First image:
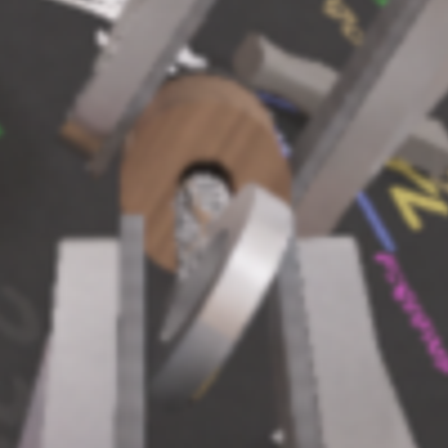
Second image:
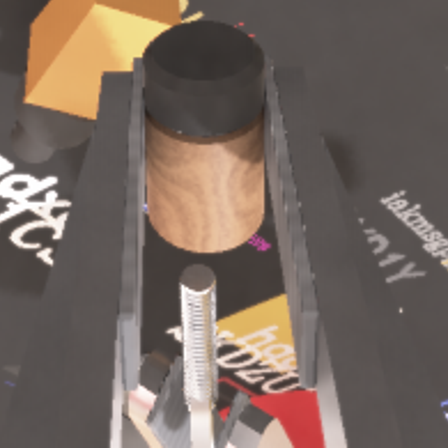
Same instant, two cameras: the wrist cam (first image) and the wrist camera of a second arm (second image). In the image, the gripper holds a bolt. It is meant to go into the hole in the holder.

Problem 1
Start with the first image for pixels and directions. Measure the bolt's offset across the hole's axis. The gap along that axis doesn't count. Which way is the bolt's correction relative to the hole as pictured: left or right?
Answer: Right

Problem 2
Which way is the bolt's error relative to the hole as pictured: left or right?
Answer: Left

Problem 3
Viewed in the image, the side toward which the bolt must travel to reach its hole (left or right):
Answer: Right

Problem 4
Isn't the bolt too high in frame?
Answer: Yes

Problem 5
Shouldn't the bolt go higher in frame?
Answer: No
